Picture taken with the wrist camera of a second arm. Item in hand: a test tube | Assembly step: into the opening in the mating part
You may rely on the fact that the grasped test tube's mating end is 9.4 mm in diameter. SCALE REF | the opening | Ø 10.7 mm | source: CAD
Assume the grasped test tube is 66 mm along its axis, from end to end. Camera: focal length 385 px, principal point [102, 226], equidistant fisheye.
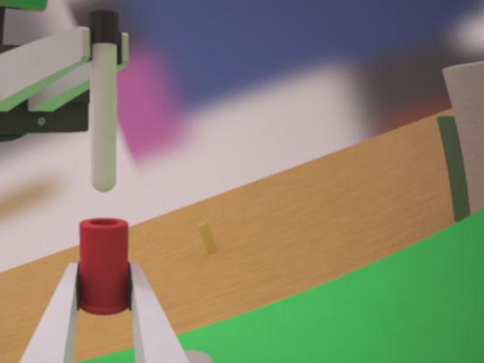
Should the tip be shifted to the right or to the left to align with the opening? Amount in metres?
0.0000 m
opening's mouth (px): [103, 222]
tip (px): [103, 192]
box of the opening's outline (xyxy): [89, 219, 118, 225]
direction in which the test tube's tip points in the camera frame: [0.00, 0.97, 0.22]
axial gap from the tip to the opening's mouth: 0.0112 m
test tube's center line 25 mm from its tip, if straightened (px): [103, 122]
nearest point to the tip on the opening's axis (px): [103, 192]
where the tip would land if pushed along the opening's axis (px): [103, 222]
